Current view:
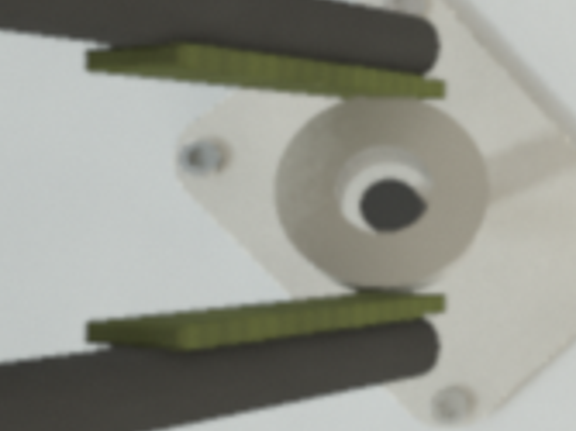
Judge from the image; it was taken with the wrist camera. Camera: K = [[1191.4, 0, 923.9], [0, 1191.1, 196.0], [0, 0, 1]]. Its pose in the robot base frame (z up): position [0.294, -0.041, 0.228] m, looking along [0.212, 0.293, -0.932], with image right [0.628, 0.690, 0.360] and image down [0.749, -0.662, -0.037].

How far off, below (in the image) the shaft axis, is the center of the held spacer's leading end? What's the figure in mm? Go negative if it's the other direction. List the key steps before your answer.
Leading end at (389, 204), shaft at (390, 206)
Gap along the axis ≈ 23.8 mm
Pushed straight on, it lands at (399, 209)
Its miss has a component of 3.5 px toward the bottom of the picture
Scale that way ≈ 7.25 px/mm
Offset = 3.5 / 7.25 = 0.5 mm
Final answer: 0.5
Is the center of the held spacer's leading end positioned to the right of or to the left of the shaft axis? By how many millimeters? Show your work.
Leading end at (389, 204), shaft at (390, 206)
Gap along the axis ≈ 23.8 mm
Pushed straight on, it lands at (399, 209)
Its miss has a component of 9.6 px to the right
Scale that way ≈ 7.92 px/mm
Offset = 9.6 / 7.92 = 1.2 mm
Final answer: 1.2 mm right
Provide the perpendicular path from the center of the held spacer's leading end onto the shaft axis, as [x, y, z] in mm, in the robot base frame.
[-1.2, -0.6, 0.0]
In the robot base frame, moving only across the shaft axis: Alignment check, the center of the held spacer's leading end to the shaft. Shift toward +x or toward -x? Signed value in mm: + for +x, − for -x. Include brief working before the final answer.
Move to the right ≈ -1.2 mm, along [0.67, 0.74, 0.00]
Move toward the bottom of the picture ≈ -0.5 mm, along [0.74, -0.67, 0.00]
x: -1.2 × 0.67 + -0.5 × 0.74 = -1.2 mm
Final answer: -1.2
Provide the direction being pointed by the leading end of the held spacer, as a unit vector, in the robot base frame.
[0.11, -0.10, -0.99]
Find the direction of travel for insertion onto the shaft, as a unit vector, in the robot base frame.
[0.00, 0.00, -1.00]
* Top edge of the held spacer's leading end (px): (392, 115)
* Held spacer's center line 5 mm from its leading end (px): (387, 196)
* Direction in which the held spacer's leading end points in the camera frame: [-0.35, 0.18, 0.92]
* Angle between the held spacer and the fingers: 39°
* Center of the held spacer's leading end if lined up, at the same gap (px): (378, 200)
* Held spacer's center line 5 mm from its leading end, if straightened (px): (387, 203)
